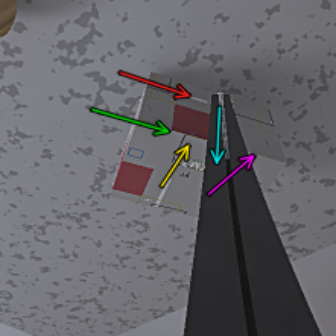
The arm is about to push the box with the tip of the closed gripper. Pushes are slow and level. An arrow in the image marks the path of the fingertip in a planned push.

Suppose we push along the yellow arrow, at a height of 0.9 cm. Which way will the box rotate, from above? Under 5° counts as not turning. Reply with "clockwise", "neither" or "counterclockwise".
neither
